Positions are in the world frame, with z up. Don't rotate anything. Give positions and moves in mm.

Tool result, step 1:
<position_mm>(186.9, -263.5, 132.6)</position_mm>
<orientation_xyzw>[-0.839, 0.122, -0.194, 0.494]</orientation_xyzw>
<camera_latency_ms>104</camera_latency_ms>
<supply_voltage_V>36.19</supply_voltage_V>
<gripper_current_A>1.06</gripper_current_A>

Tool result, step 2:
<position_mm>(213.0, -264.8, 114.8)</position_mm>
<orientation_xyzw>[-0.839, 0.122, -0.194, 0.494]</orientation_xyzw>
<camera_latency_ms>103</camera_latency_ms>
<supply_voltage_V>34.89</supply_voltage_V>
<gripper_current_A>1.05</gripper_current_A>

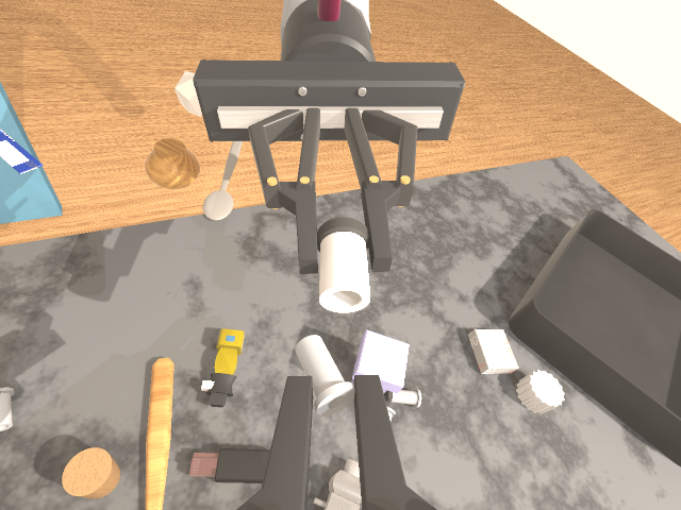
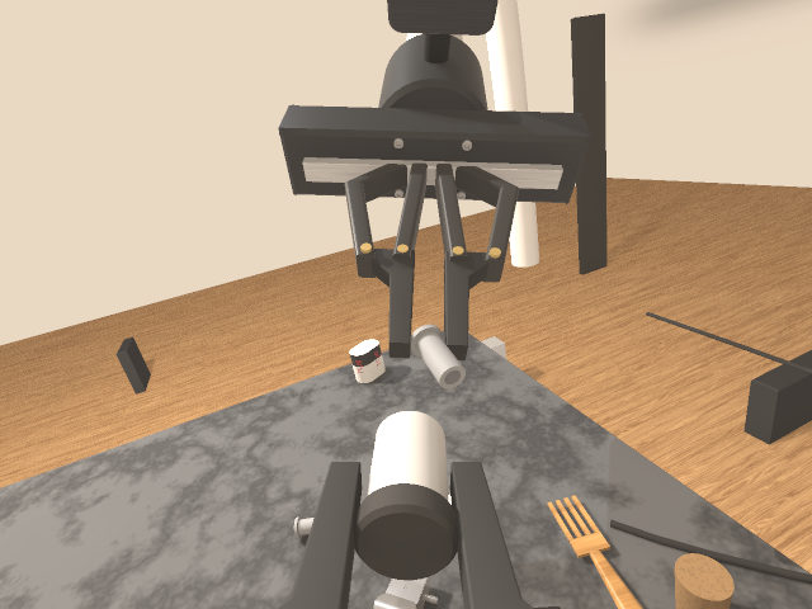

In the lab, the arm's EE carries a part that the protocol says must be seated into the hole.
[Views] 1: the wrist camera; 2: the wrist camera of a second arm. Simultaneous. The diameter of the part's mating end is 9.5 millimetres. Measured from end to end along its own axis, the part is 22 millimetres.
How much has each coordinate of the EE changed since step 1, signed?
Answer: (26.1, -1.3, -17.8)
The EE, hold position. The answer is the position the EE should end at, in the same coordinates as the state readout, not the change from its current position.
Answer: (213.0, -264.8, 114.8)
